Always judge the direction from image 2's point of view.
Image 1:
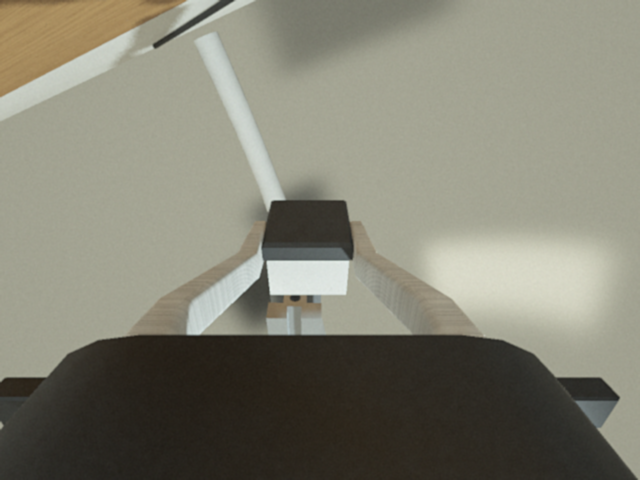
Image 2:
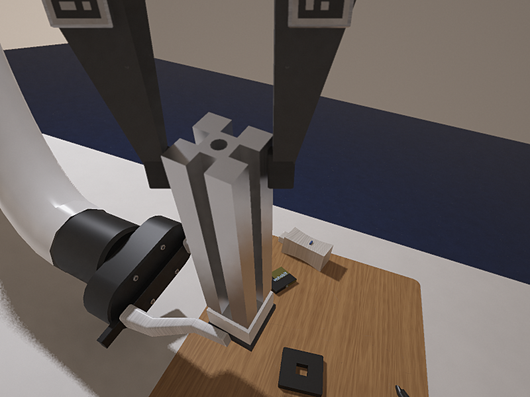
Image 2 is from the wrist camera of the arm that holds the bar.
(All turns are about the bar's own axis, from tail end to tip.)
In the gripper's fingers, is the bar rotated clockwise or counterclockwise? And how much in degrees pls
29° clockwise
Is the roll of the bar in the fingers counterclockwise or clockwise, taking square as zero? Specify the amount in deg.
29° clockwise
